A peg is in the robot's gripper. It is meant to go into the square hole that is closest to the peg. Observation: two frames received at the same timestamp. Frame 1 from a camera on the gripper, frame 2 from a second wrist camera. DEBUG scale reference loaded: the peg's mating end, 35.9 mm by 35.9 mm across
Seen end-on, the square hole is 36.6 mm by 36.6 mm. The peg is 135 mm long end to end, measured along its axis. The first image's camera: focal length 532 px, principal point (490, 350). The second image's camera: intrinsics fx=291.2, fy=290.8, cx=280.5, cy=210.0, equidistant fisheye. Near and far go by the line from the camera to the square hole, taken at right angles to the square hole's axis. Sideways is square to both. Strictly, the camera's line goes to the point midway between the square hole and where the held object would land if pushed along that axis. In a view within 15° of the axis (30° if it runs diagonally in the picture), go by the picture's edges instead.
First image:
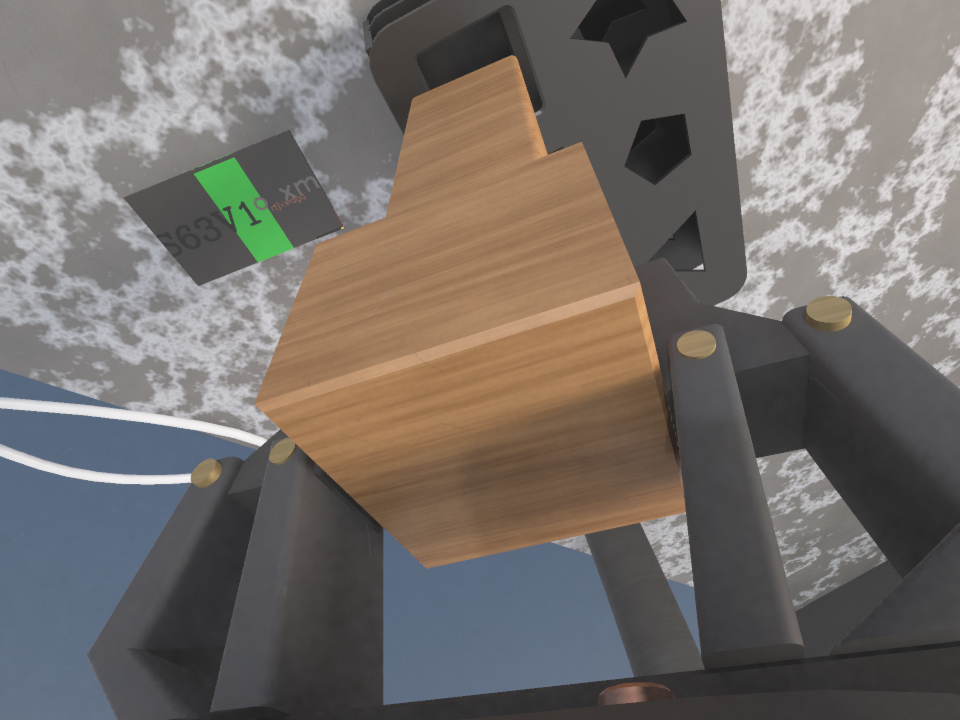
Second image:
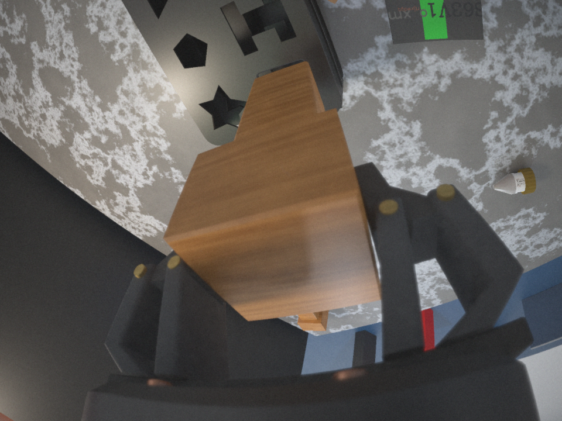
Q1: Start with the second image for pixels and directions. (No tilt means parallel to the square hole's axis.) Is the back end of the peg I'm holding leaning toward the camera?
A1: Yes.
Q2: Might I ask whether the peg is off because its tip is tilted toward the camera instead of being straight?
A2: No
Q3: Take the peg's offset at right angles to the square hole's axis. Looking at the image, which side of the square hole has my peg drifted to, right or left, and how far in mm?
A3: Right, 2.1 mm
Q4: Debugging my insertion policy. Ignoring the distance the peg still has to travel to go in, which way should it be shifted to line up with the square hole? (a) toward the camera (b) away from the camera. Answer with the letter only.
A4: b
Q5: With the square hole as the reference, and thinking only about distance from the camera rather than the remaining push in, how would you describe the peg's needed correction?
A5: Further from the camera
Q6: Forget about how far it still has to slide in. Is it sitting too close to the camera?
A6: Yes
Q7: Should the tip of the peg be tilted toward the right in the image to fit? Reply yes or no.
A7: yes
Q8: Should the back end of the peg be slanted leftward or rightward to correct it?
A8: It should be slanted leftward.
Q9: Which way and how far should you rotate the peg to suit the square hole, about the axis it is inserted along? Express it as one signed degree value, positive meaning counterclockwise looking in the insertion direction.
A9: +2°
